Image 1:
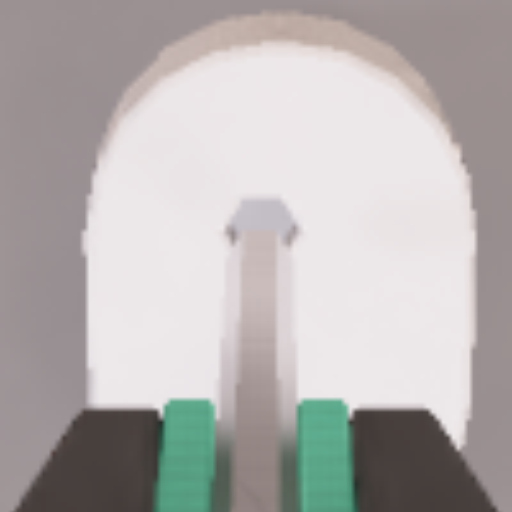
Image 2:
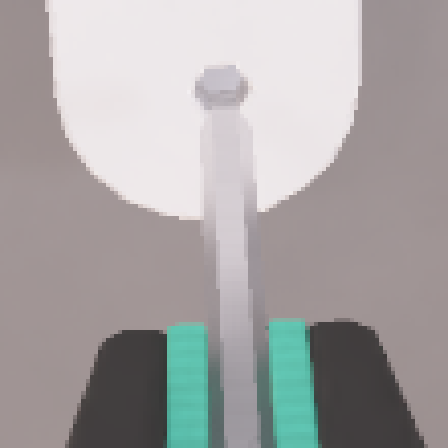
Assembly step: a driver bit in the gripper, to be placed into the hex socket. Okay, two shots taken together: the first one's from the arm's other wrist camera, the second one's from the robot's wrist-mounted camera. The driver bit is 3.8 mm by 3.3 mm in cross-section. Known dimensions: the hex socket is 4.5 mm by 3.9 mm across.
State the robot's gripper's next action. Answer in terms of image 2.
It's lined up and straight, so push it straight in.
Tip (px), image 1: (259, 256)
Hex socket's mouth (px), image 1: (262, 232)
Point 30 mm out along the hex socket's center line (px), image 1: (264, 378)
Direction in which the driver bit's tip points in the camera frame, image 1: [0.01, -0.34, 0.94]
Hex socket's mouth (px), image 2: (221, 92)
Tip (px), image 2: (225, 126)
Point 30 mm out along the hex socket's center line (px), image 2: (229, 290)
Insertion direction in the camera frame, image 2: [0.01, -0.55, 0.84]
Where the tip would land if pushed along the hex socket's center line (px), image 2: (223, 92)
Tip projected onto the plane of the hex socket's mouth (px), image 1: (259, 232)
